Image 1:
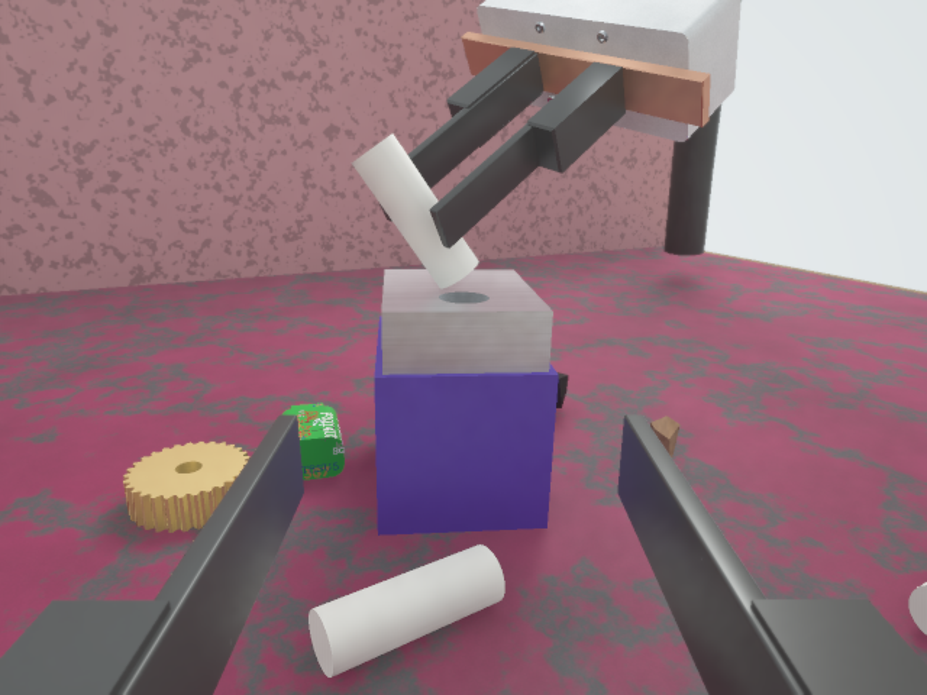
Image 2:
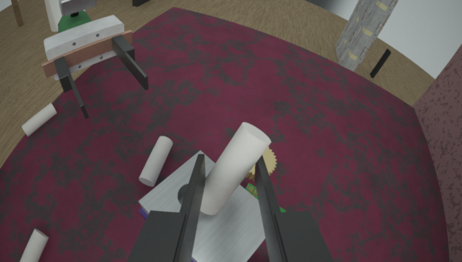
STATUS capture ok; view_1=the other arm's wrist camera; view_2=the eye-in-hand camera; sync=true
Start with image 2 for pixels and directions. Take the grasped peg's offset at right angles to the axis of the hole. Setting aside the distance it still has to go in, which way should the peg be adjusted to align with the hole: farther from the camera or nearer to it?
Farther

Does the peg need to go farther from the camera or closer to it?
Farther from the camera, by 5.6 mm.

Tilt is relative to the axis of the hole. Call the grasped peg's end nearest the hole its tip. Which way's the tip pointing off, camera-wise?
Toward the camera.

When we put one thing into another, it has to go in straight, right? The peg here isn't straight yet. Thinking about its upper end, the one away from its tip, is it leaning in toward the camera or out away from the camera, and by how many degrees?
Out away from the camera, 31.2 degrees.

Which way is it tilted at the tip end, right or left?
left

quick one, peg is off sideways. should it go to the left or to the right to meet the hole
to the left
